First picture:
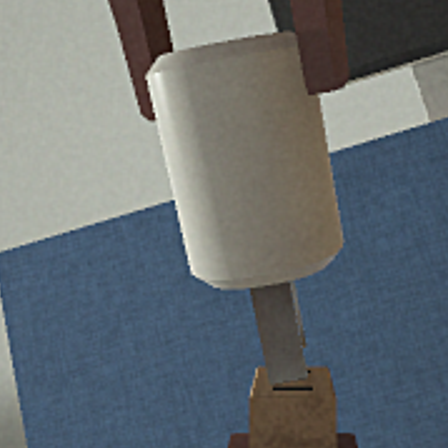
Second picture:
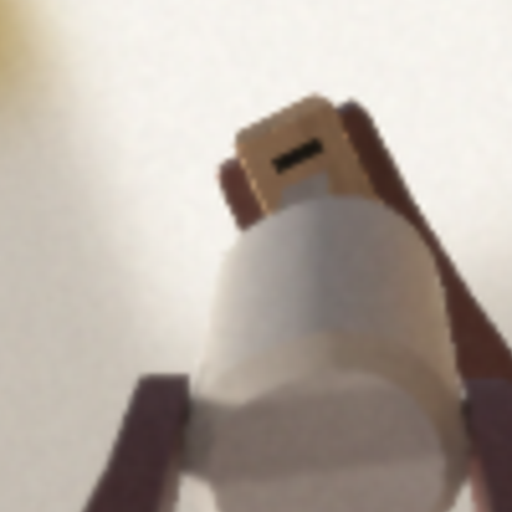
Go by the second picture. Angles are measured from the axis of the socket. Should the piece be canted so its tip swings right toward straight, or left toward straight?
Left

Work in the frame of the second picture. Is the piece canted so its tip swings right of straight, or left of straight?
Right

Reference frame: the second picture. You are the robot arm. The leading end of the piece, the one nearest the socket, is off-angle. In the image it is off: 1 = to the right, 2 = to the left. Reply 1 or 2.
1

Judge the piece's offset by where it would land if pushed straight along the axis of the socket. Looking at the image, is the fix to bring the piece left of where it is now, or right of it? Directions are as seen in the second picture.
The fix is to bring it left.

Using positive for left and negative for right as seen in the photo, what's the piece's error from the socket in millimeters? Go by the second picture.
-0.8 mm

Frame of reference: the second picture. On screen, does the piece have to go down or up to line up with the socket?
Up

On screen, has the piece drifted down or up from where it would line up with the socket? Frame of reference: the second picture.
Down

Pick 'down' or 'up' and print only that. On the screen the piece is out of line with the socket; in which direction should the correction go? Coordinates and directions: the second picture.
up

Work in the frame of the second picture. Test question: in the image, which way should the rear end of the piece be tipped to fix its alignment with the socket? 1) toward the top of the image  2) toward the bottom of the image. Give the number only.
1

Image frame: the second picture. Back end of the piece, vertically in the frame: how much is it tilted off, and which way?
16°, down

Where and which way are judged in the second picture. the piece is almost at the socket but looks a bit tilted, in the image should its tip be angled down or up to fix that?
its tip should be angled down.

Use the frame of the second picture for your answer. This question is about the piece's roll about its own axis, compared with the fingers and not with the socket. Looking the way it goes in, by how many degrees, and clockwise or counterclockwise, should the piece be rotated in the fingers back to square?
It should be rotated 25° clockwise back to square.
